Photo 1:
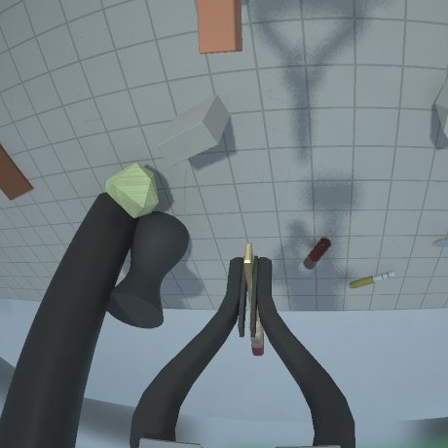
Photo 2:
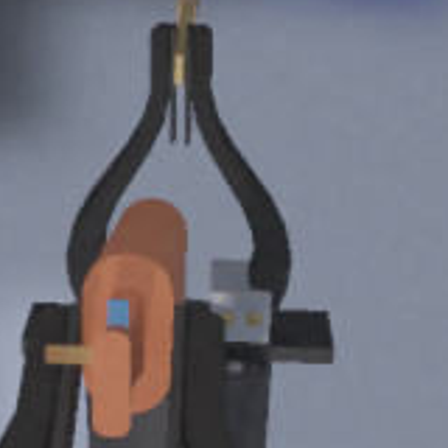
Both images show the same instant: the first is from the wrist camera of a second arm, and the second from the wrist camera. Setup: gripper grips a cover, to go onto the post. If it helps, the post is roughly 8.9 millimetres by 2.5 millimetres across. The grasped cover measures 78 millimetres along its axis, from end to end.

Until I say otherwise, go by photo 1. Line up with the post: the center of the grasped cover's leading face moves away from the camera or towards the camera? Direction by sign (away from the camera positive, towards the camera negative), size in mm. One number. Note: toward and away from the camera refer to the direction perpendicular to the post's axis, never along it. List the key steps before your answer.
Photo 1: leading end at (222, 52), post at (247, 251)
Photo 2: leading end at (158, 240), post at (179, 70)
Let g be the gap along the axis, d the offset away from photo 1's camera, and s the offset to the right in photo 1
s ≈ -1.7 mm
In photo 1 it looks 40.3 mm out along the axis: 0.64 g + 0.77 d + 0.01 s = 40.3
In photo 2 it looks 32.6 mm out along the axis: 0.36 g - 0.9 d - 0.23 s = 32.6
Solving: g = 71.6 mm, d = -7.1 mm
Answer: 7.1
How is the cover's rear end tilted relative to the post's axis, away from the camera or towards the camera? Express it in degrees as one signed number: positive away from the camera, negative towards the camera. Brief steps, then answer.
If it were straight, the cover would be seen about 72° from end-on
It's seen about 90° from end-on
Its rear end leans 90 - 72 = 18° away from the camera, so its leading end points towards the camera
Answer: 18
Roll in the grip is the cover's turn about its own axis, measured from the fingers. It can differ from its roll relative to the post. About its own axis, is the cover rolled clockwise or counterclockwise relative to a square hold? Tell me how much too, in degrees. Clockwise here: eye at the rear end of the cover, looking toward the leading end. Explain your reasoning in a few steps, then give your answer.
Across its leading end, its midline runs from (205, 53) to (239, 51)
Square in the fingers, that would run from (205, 53) to (239, 51)
So it's rolled about 0°
Answer: 0 degrees
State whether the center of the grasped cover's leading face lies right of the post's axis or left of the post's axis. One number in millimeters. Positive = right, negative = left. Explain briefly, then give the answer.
Leading end at (222, 52), post at (247, 251)
Gap along the axis ≈ 71.9 mm
Pushed straight on, it lands at (244, 268)
Its miss has a component of 4.8 px left
Scale that way ≈ 2.91 px/mm
Offset = 4.8 / 2.91 = 1.6 mm
Answer: -1.6
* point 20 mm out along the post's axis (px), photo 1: (243, 210)
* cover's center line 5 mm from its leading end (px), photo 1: (221, 29)
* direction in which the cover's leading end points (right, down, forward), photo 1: [0.01, 0.83, 0.56]
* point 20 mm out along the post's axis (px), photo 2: (175, 100)
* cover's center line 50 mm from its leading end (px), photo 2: (133, 315)
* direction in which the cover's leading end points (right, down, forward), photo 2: [0.02, -0.30, 0.95]
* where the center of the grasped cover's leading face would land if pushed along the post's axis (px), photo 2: (176, 96)
